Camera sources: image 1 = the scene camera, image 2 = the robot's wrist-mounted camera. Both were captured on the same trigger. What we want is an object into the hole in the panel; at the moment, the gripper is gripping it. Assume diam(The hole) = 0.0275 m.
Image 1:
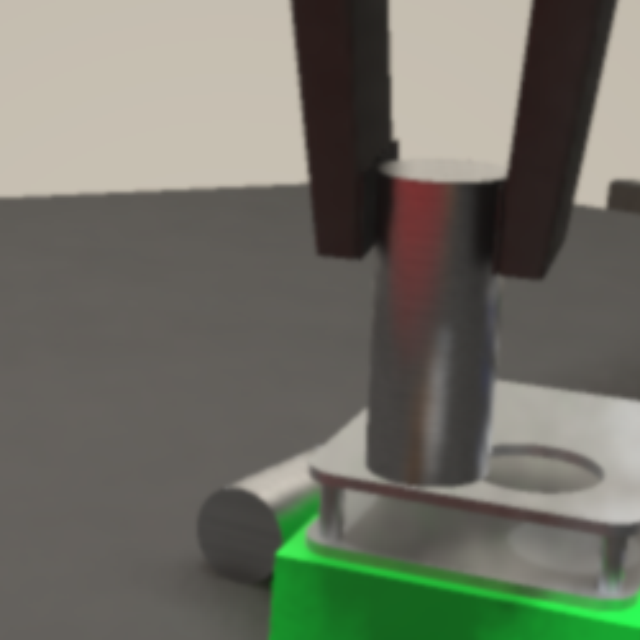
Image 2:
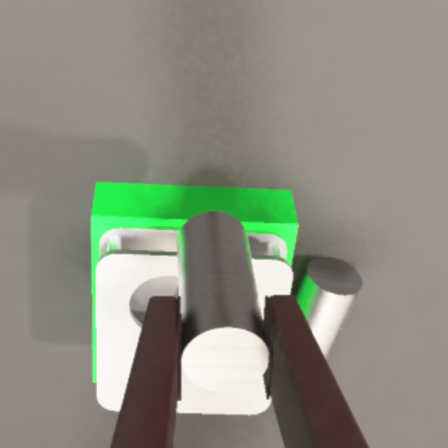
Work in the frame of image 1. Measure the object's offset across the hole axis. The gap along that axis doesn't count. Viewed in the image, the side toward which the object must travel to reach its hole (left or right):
Right
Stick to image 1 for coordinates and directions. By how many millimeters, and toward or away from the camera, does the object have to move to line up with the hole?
32 mm away from the camera.
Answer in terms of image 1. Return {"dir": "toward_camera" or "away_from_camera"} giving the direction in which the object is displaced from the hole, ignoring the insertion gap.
{"dir": "toward_camera"}
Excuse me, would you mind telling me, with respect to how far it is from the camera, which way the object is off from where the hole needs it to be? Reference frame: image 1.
Too near the camera
